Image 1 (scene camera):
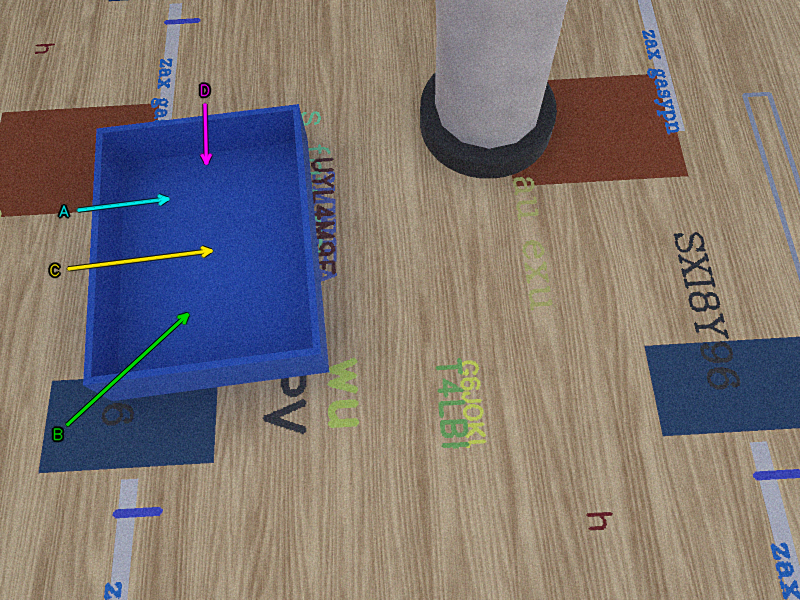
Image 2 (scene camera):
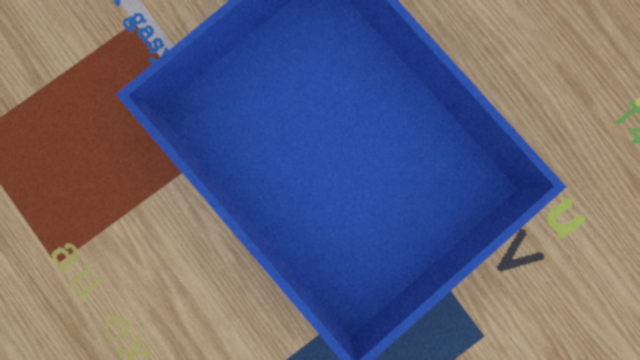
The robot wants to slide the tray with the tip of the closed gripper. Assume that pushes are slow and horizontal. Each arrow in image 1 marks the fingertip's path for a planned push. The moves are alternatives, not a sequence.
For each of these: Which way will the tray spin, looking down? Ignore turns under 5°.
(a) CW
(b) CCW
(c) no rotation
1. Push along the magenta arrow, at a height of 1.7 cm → c
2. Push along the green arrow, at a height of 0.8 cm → b
